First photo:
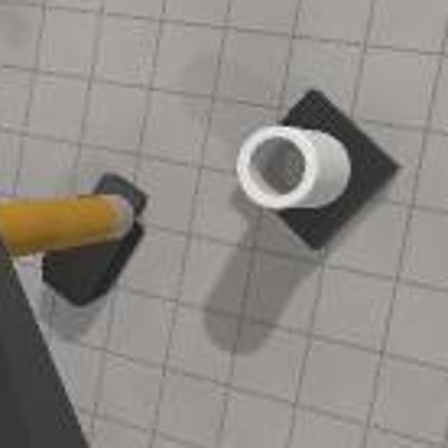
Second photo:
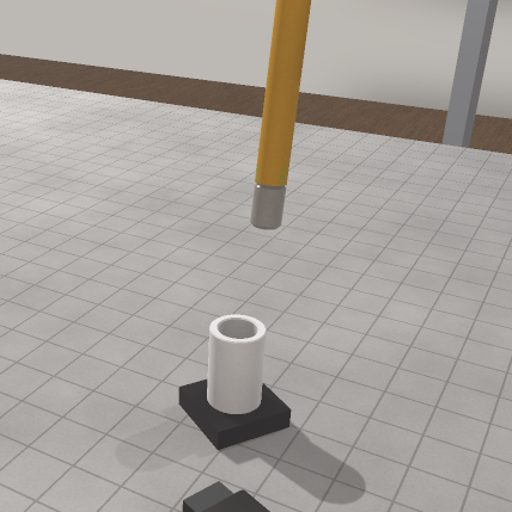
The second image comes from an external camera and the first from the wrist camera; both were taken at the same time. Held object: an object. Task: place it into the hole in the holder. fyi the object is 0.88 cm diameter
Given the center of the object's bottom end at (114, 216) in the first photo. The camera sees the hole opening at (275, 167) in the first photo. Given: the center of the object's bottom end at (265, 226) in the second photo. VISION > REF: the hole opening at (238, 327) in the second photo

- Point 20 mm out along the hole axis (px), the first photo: (245, 165)
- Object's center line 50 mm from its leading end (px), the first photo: (23, 228)
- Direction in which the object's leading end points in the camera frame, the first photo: [0.36, -0.04, 0.93]
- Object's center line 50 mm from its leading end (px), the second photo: (288, 38)
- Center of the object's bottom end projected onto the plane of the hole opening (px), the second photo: (255, 362)
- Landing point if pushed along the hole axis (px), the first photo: (198, 212)

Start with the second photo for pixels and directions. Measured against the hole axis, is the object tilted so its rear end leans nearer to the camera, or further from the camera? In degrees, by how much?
Further, 9°

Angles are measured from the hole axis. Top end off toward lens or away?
away

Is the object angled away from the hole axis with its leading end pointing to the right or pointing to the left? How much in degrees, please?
Left, 3°

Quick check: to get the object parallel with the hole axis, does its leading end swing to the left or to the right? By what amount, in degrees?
Right, 3°

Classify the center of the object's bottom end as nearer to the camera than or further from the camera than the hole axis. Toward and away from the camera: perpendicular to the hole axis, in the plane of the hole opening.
Nearer
